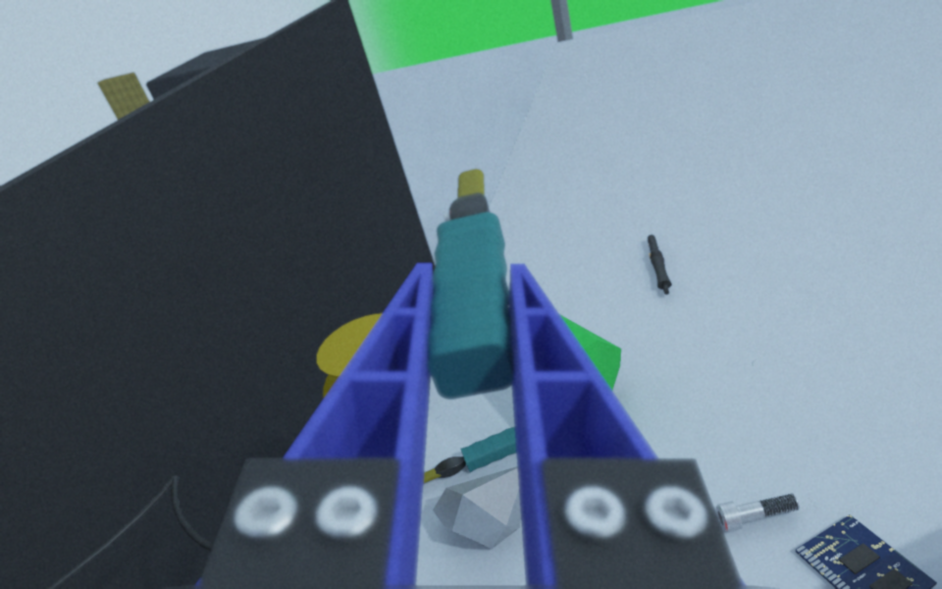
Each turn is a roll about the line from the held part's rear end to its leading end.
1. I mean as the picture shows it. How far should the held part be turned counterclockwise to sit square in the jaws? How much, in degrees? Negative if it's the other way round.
-14
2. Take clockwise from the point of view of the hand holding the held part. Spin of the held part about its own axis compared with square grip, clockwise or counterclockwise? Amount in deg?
Counterclockwise, 14°
